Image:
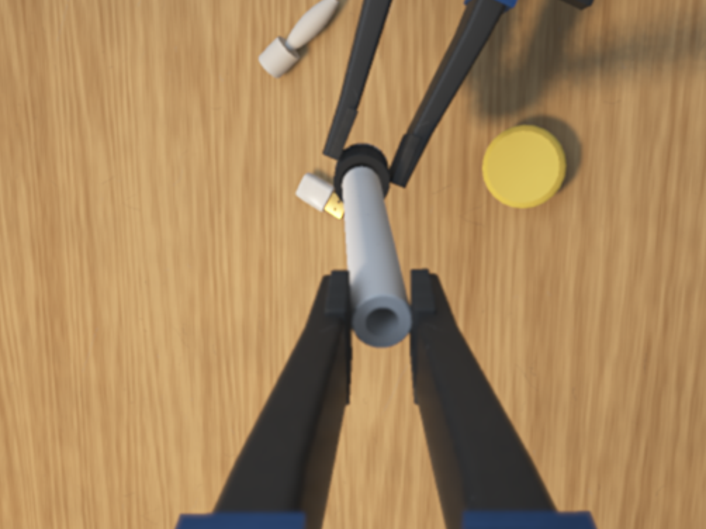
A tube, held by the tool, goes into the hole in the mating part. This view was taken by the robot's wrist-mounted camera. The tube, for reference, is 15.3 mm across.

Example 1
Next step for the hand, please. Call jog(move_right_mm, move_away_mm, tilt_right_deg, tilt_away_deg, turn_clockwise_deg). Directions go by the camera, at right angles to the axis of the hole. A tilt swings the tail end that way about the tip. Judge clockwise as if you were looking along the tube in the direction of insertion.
jog(0.1, 5.5, -3, 0, 0)
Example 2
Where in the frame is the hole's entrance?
(361, 182)
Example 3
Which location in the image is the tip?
(361, 185)
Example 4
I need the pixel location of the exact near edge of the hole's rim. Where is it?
(362, 165)
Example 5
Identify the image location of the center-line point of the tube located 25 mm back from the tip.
(364, 204)
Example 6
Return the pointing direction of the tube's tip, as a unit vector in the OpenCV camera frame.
[-0.04, -0.41, 0.91]
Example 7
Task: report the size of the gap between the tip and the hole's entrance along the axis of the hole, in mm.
22.8
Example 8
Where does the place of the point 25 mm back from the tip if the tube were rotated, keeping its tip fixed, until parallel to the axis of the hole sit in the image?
(361, 204)
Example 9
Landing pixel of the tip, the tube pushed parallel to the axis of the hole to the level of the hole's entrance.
(361, 170)
